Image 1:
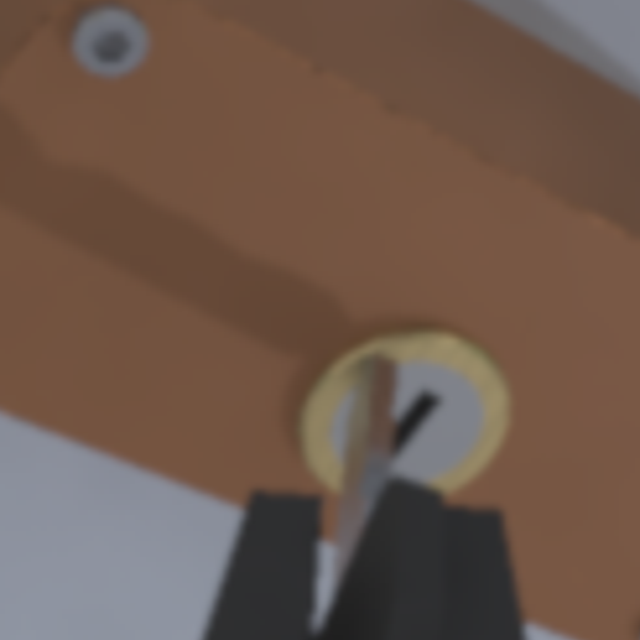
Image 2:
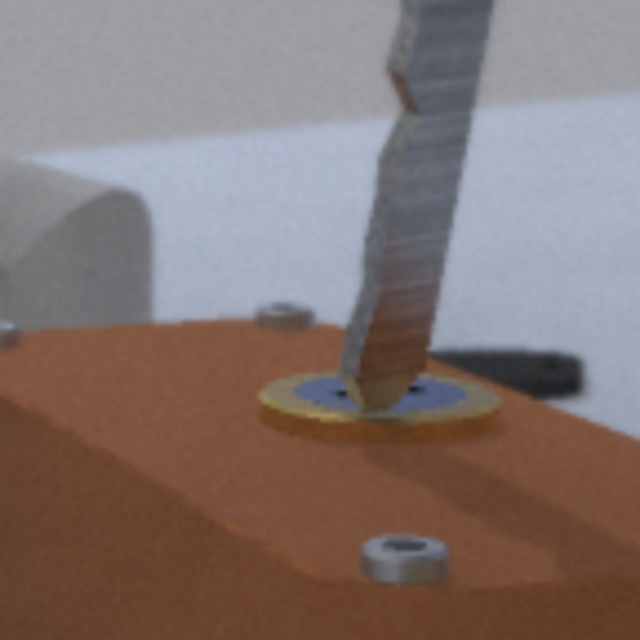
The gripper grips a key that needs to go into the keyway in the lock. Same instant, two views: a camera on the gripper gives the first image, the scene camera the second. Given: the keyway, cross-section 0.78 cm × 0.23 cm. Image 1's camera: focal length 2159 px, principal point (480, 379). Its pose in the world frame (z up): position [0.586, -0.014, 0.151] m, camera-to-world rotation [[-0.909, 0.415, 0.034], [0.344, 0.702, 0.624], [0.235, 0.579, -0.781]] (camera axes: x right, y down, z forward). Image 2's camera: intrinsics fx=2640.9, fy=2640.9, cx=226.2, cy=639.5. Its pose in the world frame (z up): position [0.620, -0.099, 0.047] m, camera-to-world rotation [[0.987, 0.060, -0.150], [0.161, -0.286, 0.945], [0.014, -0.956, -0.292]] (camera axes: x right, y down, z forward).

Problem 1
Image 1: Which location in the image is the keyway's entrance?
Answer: (407, 425)
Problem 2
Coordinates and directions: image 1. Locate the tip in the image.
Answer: (375, 371)
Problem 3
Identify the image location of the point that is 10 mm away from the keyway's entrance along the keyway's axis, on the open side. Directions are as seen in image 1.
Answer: (432, 496)
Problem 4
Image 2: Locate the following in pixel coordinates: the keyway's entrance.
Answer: (379, 392)
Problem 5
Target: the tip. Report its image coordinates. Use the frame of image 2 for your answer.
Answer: (372, 405)
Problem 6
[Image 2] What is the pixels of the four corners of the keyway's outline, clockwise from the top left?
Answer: (328, 393), (416, 386), (430, 392), (341, 399)
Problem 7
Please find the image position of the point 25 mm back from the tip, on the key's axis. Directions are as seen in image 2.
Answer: (428, 88)
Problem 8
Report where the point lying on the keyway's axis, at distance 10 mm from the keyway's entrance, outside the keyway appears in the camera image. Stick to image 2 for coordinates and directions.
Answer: (383, 265)
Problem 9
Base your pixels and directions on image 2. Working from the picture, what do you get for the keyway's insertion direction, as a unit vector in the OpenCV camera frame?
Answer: [-0.01, 0.96, 0.29]
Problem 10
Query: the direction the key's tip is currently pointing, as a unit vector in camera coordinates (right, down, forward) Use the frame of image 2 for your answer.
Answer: [-0.13, 0.85, 0.51]
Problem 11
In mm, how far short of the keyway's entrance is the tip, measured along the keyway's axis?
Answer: 0.5 mm
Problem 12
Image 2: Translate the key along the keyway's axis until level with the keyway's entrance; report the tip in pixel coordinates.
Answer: (371, 412)
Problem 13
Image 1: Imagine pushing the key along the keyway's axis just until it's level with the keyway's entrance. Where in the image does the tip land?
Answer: (374, 367)
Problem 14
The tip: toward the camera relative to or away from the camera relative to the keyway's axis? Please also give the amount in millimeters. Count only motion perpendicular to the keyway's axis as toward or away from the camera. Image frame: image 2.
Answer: toward, 7.2 mm
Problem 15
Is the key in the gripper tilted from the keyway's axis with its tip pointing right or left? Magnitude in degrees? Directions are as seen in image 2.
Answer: left, 8°
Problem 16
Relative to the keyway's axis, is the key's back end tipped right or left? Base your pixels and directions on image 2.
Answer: right
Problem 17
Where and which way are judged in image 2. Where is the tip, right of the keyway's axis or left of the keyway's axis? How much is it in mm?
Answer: left, 0.5 mm
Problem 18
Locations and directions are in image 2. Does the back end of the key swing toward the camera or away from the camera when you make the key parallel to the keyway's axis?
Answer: away
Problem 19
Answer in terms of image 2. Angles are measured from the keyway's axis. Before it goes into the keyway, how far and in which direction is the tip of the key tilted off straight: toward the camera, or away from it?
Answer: 14° away from the camera
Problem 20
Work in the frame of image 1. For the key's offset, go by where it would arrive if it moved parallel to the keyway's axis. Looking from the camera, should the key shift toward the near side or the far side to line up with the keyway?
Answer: Far side
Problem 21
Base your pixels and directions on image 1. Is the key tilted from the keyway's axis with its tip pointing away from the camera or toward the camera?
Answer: away
